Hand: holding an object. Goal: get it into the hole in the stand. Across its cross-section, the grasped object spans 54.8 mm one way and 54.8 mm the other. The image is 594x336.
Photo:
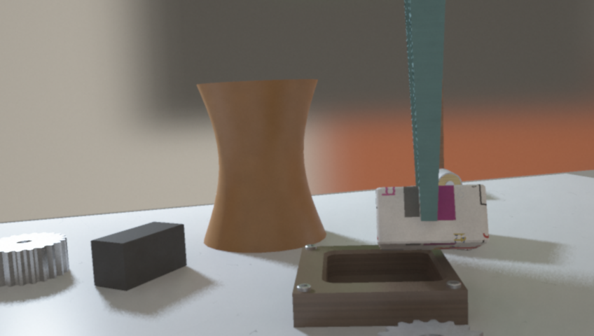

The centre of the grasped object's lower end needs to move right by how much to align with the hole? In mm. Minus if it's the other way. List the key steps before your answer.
Lower end at (430, 246), hole at (380, 264)
Gap along the axis ≈ 10.0 mm
Pushed straight in, it lands at (430, 264)
Its miss has a component of 49.9 px right
Scale that way ≈ 1.87 px/mm
Offset = 49.9 / 1.87 = 26.7 mm
=> -26.7

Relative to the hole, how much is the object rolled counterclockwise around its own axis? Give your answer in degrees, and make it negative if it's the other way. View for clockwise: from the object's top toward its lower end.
-5

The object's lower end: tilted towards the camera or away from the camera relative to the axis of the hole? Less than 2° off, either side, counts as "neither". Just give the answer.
towards

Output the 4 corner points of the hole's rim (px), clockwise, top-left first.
(327, 251), (427, 248), (445, 279), (325, 282)

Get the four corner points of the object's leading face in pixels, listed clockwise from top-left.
(378, 243), (488, 242), (474, 249), (382, 250)

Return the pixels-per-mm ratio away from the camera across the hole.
0.5

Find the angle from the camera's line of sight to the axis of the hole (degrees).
74

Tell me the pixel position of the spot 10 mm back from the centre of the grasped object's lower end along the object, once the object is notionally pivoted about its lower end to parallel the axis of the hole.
(429, 228)
